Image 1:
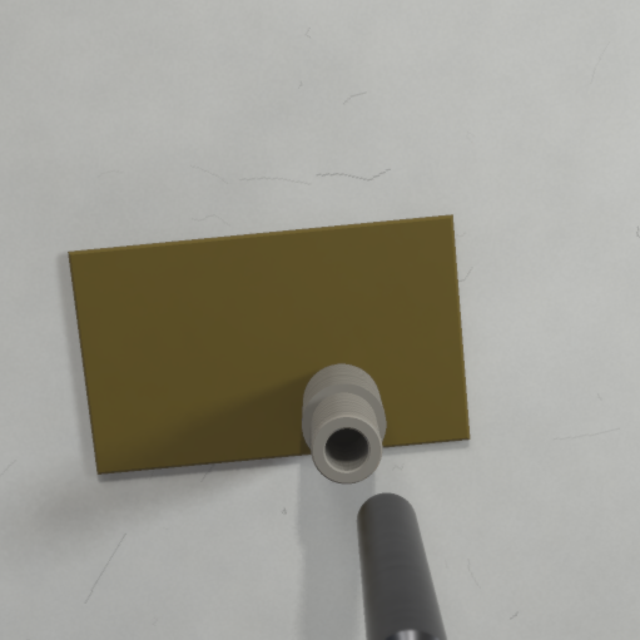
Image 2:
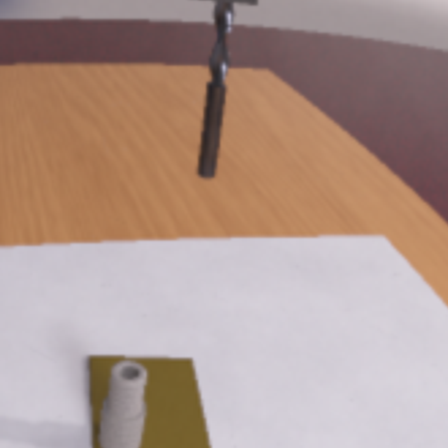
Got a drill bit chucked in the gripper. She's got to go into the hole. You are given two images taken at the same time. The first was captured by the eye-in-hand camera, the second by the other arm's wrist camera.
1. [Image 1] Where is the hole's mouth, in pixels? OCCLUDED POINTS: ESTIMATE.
(346, 450)
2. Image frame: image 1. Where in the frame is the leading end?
(386, 519)
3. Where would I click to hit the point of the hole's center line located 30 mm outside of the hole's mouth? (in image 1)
(352, 502)
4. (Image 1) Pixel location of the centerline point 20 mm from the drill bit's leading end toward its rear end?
(399, 601)
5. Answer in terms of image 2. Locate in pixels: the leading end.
(205, 176)
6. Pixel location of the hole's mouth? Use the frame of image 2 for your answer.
(128, 371)
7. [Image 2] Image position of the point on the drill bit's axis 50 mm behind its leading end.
(222, 27)
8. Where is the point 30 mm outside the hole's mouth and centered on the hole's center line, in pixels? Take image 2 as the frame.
(136, 310)
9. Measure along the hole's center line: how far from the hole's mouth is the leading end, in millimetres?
87.2 mm
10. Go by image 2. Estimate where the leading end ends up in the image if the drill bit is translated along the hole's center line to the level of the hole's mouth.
(174, 378)
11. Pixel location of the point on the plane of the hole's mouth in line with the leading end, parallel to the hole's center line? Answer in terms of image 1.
(354, 358)
